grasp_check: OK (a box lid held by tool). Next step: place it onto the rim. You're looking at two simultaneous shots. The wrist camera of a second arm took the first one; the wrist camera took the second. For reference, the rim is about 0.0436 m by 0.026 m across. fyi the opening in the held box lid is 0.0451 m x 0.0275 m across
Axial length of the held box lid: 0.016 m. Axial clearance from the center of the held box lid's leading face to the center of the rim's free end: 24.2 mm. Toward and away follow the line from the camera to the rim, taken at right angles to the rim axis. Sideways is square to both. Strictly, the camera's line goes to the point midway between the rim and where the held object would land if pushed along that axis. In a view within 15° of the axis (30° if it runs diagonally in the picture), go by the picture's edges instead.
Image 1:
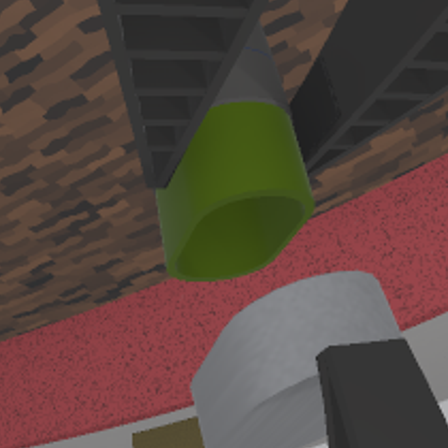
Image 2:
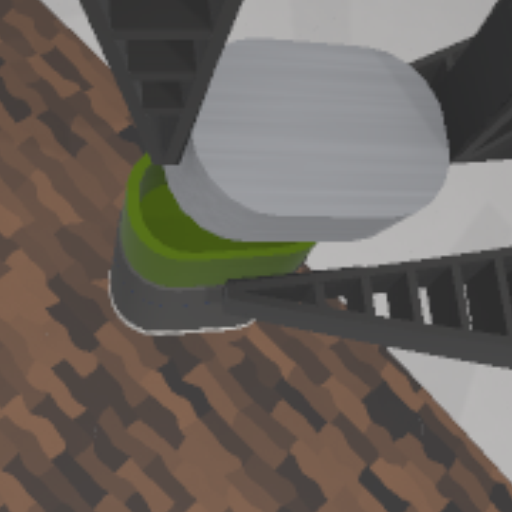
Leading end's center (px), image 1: (280, 342)
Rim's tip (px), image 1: (237, 241)
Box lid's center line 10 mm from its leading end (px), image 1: (296, 389)
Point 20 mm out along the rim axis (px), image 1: (253, 332)
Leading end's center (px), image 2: (290, 158)
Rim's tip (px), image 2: (232, 196)
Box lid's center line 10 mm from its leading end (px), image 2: (313, 138)
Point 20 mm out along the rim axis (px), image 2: (250, 156)
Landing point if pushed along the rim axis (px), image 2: (263, 207)
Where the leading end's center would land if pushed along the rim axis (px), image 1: (258, 227)

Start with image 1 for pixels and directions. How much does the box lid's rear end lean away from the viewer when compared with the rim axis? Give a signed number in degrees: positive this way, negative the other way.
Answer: -7.3

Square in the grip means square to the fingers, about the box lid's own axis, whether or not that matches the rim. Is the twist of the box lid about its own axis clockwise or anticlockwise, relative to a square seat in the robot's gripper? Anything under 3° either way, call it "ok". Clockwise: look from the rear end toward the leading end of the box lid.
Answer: ok

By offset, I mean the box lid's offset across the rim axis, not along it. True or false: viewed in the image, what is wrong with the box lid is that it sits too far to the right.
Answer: True

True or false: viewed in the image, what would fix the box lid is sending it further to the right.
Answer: False

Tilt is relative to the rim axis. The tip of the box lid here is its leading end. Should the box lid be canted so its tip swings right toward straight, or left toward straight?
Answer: Right

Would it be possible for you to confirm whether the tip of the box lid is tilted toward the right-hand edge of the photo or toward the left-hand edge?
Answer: It is tilted toward the left-hand edge.

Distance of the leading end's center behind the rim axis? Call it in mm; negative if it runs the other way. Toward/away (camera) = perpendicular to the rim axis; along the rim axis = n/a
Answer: -5

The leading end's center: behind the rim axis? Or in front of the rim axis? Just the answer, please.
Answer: In front
